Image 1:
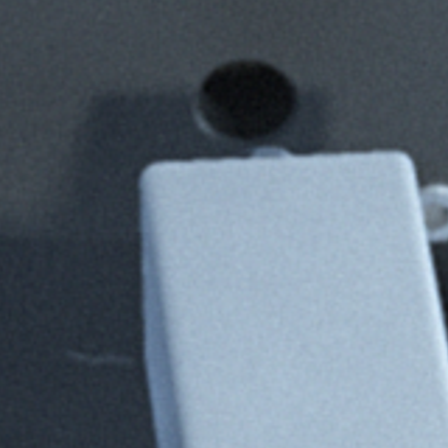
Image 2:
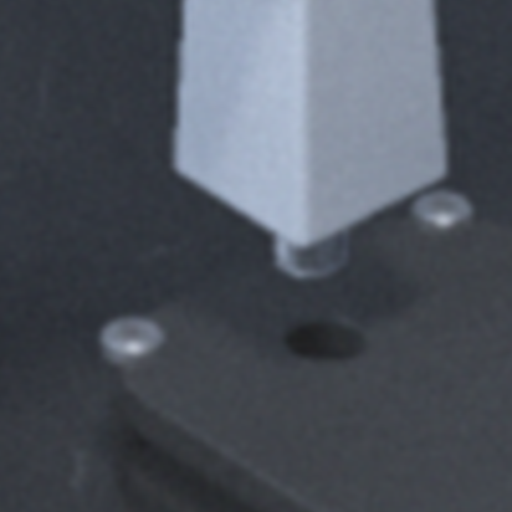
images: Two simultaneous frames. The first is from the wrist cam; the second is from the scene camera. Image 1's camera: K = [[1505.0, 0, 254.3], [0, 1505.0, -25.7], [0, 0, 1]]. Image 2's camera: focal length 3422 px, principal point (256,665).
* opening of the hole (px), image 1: (245,103)
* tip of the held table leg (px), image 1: (261,182)
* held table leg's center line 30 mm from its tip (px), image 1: (304,439)
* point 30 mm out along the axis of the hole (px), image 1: (243,337)
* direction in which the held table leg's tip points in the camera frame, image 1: [-0.09, -0.47, 0.88]
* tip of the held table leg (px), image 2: (311,257)
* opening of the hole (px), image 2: (326,337)
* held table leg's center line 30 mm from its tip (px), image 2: (309,12)
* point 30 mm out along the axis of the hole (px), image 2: (336,87)
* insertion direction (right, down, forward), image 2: [-0.02, 0.81, 0.59]
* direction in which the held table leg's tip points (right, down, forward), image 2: [0.02, 0.75, 0.66]
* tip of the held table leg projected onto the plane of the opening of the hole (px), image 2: (308,337)
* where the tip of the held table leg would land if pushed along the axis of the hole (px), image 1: (261,115)

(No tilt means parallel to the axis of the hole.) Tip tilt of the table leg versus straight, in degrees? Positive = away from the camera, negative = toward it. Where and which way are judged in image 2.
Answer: +5°

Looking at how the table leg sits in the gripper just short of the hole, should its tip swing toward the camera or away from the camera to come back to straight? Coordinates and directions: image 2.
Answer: Its tip should swing 5° toward the camera.

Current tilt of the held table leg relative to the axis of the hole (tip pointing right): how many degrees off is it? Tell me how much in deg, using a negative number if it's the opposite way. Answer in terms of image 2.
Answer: +2

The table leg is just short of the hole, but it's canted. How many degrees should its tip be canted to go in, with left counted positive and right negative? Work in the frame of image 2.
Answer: +2°

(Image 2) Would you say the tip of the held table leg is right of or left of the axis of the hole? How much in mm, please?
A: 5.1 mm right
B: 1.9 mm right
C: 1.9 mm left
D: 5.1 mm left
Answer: C

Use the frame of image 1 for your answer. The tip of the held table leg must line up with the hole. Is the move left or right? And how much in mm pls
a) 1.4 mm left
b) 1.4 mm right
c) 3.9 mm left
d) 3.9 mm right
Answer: a

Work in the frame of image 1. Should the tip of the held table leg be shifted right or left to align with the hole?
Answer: left
